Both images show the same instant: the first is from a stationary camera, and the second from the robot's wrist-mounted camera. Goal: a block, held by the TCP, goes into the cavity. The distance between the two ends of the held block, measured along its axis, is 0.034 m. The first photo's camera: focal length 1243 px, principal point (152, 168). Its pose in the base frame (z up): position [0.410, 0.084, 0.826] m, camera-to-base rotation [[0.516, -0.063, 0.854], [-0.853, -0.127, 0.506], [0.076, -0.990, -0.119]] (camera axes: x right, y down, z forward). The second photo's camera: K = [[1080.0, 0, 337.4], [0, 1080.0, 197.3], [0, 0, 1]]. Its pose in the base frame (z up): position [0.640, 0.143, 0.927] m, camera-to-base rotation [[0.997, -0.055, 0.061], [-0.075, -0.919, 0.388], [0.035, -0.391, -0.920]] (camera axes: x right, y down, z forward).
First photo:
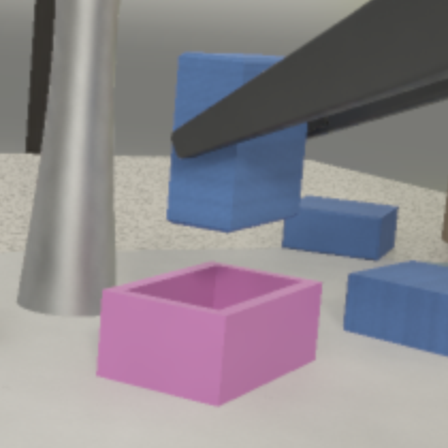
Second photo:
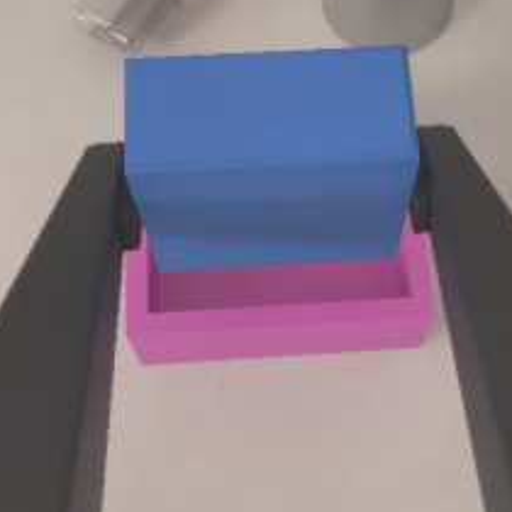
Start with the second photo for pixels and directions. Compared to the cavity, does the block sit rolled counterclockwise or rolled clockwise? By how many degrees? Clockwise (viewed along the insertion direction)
0.0°
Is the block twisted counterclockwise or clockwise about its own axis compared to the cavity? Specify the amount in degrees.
0.0°
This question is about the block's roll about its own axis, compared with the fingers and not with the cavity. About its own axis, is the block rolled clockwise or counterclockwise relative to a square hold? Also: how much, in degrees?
0.0°
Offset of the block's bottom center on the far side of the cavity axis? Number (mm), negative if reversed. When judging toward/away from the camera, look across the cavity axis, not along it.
-2.7
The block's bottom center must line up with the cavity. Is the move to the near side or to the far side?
far side
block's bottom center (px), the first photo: (234, 220)
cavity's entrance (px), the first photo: (217, 285)
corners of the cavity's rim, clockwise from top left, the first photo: (124, 290), (216, 265), (303, 281), (219, 310)
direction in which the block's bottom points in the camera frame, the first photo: [-0.07, 0.99, 0.12]
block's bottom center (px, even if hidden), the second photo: (276, 219)
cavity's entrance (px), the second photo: (276, 237)
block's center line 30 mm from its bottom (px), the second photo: (270, 122)
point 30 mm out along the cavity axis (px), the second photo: (272, 154)
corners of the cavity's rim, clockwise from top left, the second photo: (146, 180), (397, 166), (411, 297), (147, 313)
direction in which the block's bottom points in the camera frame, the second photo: [-0.03, 0.39, 0.92]
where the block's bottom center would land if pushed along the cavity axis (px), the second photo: (278, 254)
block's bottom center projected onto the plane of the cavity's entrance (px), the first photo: (229, 287)
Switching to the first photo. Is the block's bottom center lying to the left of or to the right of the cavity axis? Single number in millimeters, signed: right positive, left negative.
2.4
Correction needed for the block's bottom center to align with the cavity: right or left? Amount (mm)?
left, 2.4 mm
